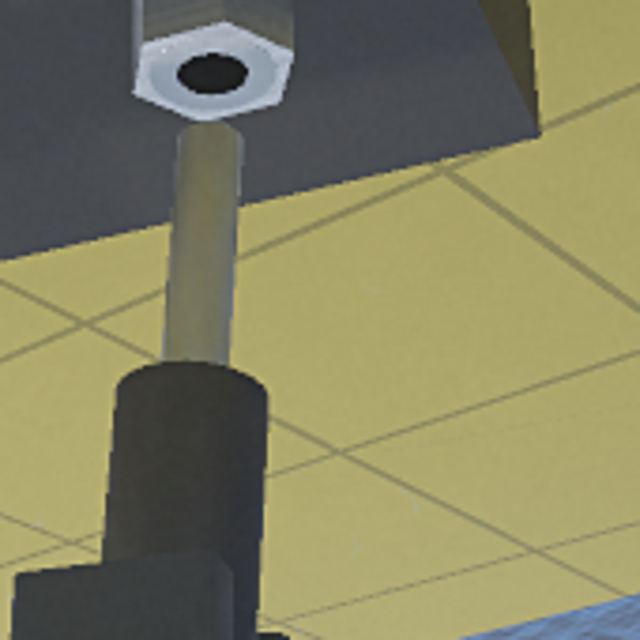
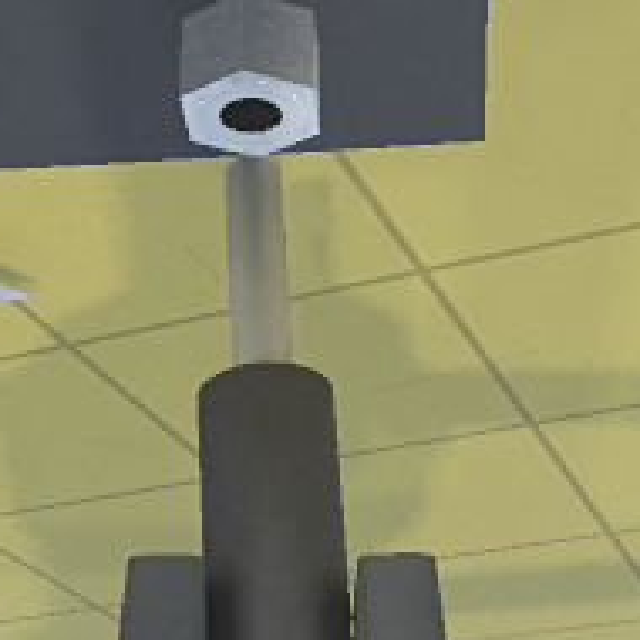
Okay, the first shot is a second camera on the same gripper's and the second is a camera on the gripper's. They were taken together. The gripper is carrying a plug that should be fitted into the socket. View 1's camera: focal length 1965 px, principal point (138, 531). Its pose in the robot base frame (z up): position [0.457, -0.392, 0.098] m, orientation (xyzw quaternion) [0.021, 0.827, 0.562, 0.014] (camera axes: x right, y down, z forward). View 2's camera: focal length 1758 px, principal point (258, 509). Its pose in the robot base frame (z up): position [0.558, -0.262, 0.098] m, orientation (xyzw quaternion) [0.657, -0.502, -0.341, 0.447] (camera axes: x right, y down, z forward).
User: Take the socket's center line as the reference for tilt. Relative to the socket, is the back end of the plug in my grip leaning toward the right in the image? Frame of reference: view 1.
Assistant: No
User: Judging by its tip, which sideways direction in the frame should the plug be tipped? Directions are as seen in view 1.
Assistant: Left
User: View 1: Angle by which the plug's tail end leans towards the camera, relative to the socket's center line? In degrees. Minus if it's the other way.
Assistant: 2
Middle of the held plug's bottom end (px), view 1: (211, 133)
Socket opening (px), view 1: (212, 73)
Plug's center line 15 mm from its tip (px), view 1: (195, 350)
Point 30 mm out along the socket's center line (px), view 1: (220, 526)
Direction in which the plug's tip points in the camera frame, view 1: [0.07, -0.92, 0.39]
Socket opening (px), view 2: (251, 115)
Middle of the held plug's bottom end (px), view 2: (251, 166)
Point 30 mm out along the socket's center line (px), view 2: (251, 516)
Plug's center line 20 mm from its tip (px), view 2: (266, 423)
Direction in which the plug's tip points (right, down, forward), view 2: [-0.05, -0.90, 0.42]
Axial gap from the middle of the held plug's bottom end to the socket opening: 0.0043 m
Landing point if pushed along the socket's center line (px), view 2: (251, 114)
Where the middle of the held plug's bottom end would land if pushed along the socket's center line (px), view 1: (209, 73)
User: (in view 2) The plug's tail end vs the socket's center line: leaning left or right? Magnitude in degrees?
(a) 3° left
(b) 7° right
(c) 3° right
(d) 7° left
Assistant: c
